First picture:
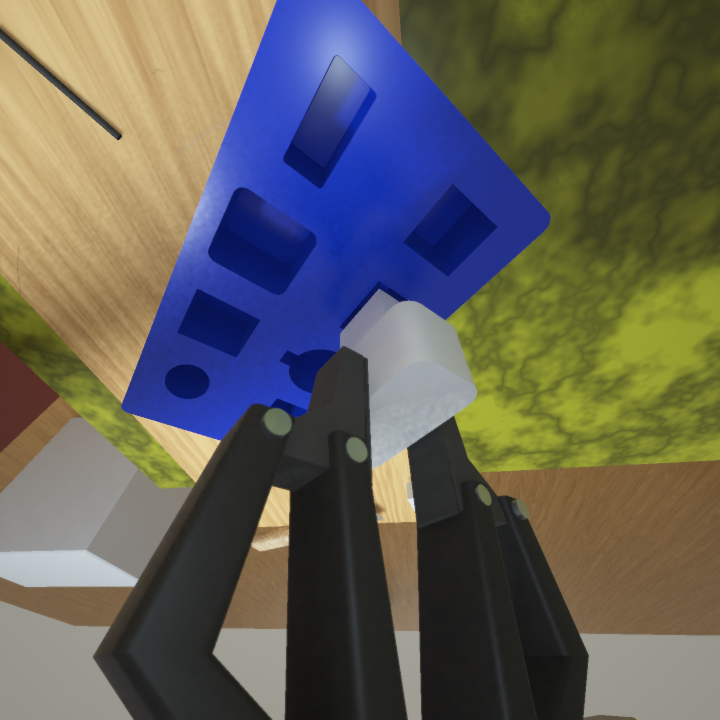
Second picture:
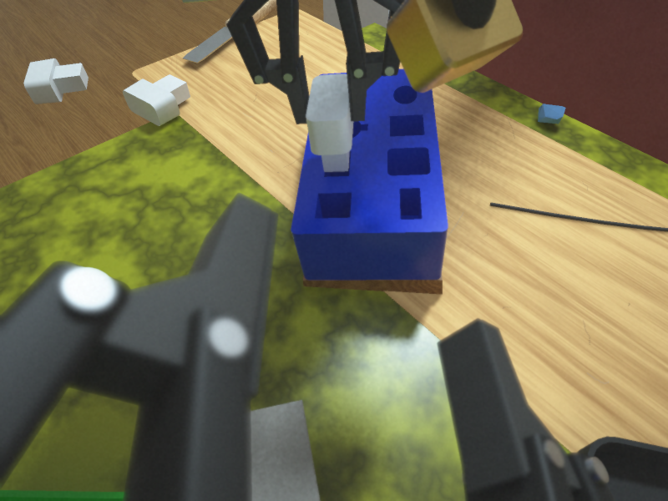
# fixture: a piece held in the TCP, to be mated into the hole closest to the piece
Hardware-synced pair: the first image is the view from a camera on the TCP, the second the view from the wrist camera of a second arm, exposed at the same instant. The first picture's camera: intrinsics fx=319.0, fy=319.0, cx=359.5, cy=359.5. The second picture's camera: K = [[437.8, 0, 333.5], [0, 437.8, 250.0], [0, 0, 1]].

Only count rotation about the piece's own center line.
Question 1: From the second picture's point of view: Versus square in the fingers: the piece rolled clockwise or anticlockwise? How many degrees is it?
0.0°
